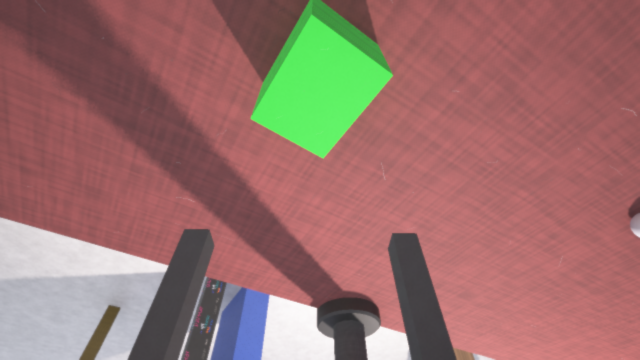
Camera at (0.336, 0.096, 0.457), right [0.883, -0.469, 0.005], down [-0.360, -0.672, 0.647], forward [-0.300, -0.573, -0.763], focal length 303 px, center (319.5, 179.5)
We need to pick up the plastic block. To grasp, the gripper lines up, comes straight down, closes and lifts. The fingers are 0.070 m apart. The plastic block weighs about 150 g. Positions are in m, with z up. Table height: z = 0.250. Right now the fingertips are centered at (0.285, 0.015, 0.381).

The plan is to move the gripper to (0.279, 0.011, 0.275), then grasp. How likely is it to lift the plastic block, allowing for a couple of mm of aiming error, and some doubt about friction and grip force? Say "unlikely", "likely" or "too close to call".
unlikely

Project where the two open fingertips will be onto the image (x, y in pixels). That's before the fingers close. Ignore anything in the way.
(251, 119) and (354, 122)

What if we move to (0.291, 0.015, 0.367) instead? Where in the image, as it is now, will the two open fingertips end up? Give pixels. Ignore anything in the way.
(231, 206) and (395, 209)
